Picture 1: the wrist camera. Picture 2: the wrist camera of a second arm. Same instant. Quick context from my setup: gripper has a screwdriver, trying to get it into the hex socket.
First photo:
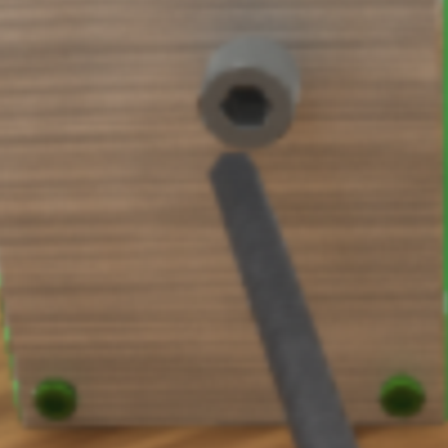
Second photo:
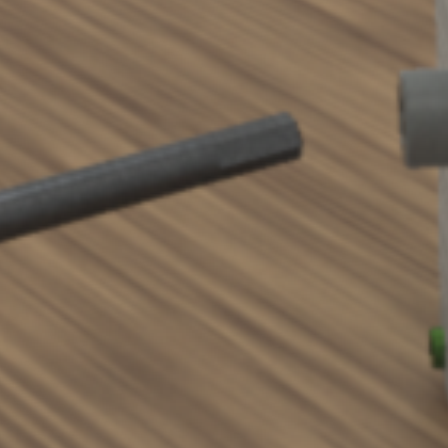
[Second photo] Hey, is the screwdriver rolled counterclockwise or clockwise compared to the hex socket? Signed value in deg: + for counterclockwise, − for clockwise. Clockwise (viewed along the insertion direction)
-6

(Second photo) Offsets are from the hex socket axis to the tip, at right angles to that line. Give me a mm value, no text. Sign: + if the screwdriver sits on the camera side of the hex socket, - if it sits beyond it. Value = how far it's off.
-0.9

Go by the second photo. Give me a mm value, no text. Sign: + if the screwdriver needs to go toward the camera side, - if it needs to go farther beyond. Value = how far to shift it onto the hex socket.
0.9

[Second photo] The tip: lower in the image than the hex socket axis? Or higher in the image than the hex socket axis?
Lower

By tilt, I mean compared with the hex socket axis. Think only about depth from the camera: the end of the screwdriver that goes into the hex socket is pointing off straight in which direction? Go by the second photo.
Away from the camera

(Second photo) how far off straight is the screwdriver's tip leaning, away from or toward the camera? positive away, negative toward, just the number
+12°

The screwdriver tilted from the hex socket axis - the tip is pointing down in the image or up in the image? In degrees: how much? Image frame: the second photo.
Up, 13°

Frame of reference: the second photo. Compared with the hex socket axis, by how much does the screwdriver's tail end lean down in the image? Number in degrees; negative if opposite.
+13
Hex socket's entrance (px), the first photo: (246, 108)
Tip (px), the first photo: (232, 169)
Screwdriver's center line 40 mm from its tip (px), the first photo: (314, 412)
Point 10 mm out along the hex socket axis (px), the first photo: (236, 148)
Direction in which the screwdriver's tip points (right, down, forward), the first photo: [-0.28, -0.71, 0.64]
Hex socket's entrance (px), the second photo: (401, 119)
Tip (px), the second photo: (296, 134)
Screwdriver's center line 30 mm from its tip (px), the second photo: (39, 205)
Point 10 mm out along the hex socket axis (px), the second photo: (313, 122)
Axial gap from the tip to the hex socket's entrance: 12.0 mm
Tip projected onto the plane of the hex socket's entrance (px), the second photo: (401, 130)
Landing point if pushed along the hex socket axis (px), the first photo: (243, 119)

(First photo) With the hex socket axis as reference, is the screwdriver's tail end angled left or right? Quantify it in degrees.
Right, 18°
